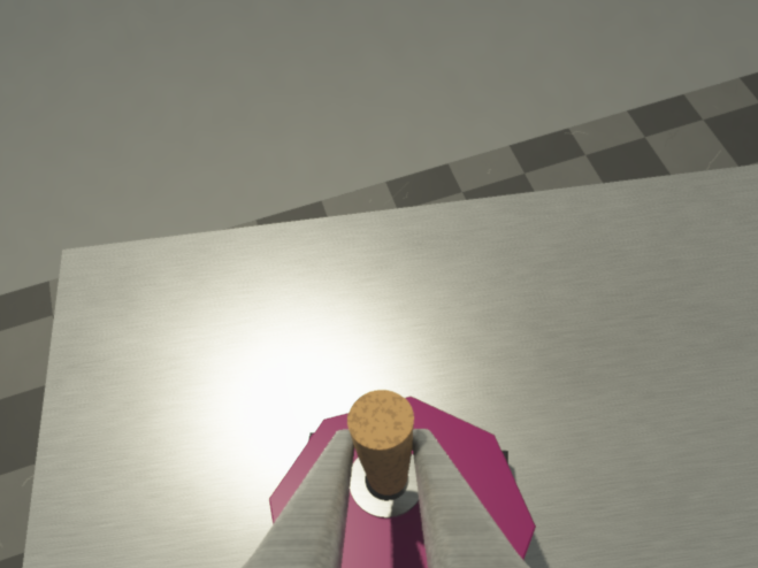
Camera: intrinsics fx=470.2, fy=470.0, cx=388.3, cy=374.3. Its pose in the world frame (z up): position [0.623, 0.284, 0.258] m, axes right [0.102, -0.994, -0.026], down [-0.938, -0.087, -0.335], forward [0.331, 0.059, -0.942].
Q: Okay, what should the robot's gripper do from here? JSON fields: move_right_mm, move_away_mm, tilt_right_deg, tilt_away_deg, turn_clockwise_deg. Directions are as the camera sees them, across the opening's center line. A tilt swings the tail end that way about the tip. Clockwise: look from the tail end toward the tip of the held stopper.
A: {"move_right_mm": -0.4, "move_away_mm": 6.8, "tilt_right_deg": 2, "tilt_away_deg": 0, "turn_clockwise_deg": 0}
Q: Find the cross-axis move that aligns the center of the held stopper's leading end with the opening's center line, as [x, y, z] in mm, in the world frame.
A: [6.5, 1.3, -1.4]
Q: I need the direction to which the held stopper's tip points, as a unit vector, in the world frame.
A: [-0.20, -0.04, -0.98]
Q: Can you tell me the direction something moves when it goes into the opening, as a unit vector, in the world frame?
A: [-0.21, 0.00, -0.98]
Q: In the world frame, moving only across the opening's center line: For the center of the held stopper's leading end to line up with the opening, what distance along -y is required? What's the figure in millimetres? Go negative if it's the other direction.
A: -1.3
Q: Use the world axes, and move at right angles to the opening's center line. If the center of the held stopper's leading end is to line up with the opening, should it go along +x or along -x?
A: +x
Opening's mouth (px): (386, 479)
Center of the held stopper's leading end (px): (388, 475)
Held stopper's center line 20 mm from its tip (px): (384, 451)
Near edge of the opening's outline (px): (387, 501)
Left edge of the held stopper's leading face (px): (368, 476)
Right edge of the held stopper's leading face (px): (408, 474)
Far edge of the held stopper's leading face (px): (387, 456)
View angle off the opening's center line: 19°
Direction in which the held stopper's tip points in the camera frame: [0.04, 0.52, 0.85]
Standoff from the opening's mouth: 23.1 mm
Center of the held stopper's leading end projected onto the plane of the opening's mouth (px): (388, 497)
